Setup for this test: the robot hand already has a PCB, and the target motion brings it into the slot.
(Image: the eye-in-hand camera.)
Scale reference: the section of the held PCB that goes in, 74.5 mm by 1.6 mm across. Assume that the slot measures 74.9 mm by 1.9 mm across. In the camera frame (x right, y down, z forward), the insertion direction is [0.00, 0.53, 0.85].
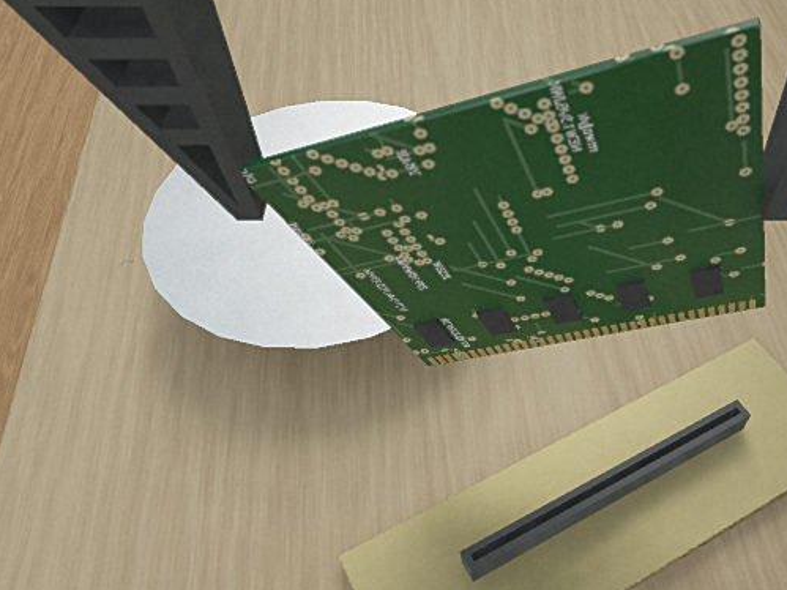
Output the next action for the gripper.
Tilt the PCB's back end 16 degrees to the right and 13 degrees away from the viewer, pivoting on its bottom. Roll it 30 degrees anticlockwise, as seen from its back end. Shift the PCB 12.3 mm to the right and 19.4 mm toward the viewer. Then push it straight in.
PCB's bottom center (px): (585, 335)
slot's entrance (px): (613, 479)
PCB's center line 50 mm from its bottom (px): (513, 190)
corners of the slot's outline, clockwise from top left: (475, 551), (732, 409), (737, 415), (479, 558)
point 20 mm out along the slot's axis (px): (625, 437)
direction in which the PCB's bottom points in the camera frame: [0.31, 0.38, 0.87]
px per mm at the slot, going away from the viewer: 3.9
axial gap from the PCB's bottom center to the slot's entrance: 26.5 mm
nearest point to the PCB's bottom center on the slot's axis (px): (629, 421)
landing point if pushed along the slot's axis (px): (576, 400)
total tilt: 20 degrees
